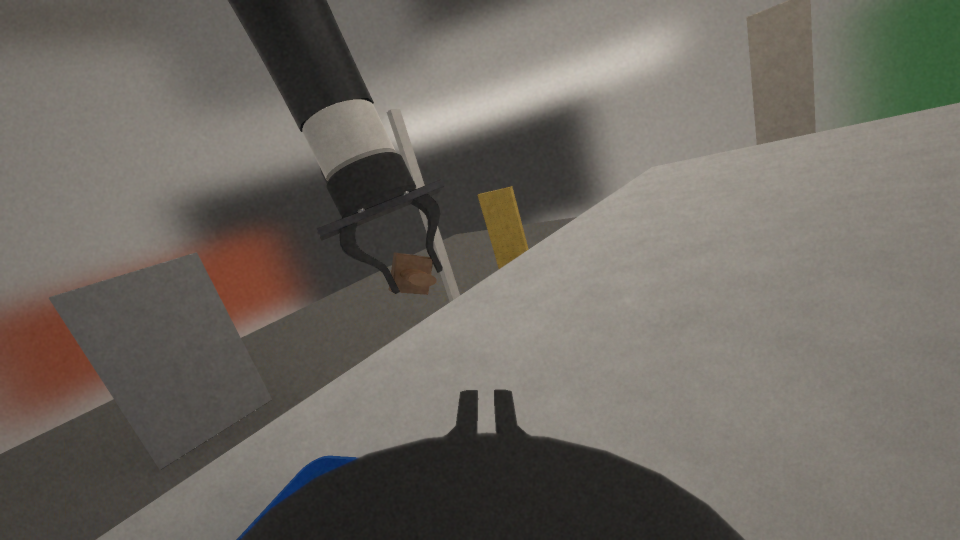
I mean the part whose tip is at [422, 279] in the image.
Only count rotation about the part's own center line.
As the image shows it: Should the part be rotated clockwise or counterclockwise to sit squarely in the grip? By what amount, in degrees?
Counterclockwise, 32°
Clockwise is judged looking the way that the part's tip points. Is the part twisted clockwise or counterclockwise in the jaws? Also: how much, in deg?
Counterclockwise, 32°
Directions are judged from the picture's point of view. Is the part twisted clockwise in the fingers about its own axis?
Yes
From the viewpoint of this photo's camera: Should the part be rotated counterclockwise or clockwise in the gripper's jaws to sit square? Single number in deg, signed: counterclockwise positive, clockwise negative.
32
